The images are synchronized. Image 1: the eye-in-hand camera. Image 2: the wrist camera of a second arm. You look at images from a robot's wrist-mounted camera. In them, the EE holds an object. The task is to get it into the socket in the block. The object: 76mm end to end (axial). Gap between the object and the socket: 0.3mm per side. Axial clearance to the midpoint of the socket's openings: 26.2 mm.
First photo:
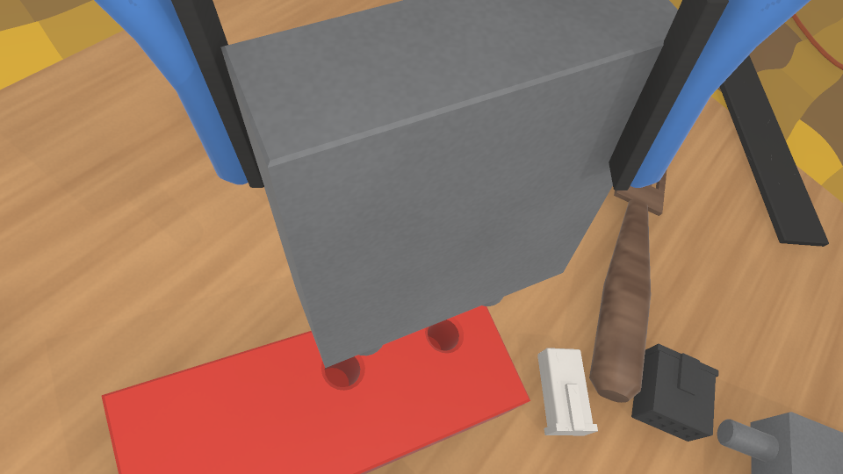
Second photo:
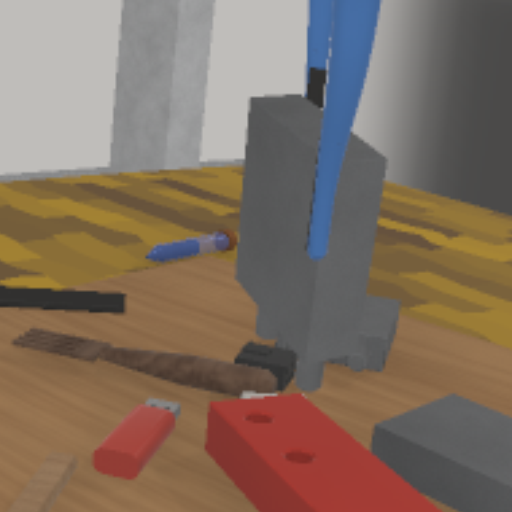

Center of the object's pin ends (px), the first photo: x=427, y=313
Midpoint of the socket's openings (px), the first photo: x=396, y=350
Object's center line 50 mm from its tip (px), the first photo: x=447, y=179
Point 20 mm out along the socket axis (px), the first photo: x=418, y=323
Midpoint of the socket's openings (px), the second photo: x=278, y=435
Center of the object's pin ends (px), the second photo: x=287, y=358
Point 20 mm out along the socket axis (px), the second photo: x=285, y=377
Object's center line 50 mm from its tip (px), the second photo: x=304, y=211
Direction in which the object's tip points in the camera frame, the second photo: [-0.09, 0.84, 0.54]
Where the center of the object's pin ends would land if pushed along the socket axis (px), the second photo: x=277, y=435
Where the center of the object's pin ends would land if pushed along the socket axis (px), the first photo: x=396, y=349

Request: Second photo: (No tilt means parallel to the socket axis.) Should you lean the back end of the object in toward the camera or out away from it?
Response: away

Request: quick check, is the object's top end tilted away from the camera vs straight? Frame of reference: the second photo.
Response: no

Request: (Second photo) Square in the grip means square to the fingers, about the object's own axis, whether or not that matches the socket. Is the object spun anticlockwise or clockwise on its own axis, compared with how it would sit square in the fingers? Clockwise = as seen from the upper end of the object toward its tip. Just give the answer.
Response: Anticlockwise

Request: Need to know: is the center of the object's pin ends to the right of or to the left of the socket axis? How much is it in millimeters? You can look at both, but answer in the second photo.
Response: Left, 0.2 mm
